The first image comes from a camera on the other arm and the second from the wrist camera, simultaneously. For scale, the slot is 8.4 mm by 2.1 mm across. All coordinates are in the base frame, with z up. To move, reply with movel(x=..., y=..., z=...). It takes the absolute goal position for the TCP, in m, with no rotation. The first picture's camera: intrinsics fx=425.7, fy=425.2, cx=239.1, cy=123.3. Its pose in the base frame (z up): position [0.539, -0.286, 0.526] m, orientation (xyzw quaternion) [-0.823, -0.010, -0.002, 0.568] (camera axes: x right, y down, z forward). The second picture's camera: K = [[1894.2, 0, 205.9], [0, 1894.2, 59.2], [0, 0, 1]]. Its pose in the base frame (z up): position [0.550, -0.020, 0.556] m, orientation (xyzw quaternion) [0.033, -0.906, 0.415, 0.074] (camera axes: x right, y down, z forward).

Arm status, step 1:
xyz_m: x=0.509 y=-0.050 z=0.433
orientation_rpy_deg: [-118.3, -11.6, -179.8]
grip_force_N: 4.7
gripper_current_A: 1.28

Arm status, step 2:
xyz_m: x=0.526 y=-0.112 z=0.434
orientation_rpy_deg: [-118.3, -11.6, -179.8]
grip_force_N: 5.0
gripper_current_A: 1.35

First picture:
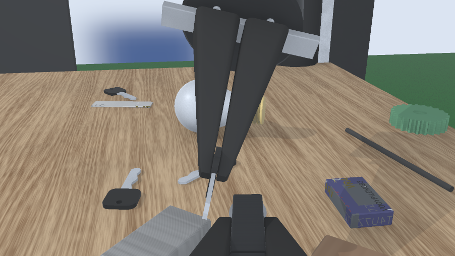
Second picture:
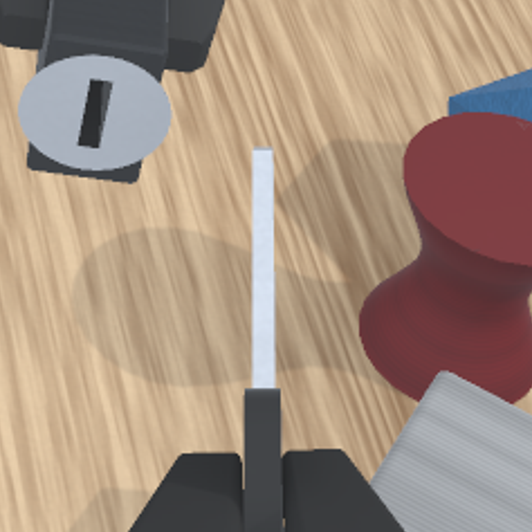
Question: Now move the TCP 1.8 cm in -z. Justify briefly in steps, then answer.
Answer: Now at x=0.526 y=-0.112 z=0.434
Move by x=0.000 y=0.000 z=-0.018
x: 0.526 + 0.000 = 0.526
y: -0.112 + 0.000 = -0.112
z: 0.434 - 0.018 = 0.416
So: movel(x=0.526, y=-0.112, z=0.416)
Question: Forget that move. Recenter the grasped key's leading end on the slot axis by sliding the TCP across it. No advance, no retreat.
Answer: movel(x=0.542, y=-0.112, z=0.436)
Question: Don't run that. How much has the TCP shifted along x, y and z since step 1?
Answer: x=0.017 y=-0.062 z=0.001
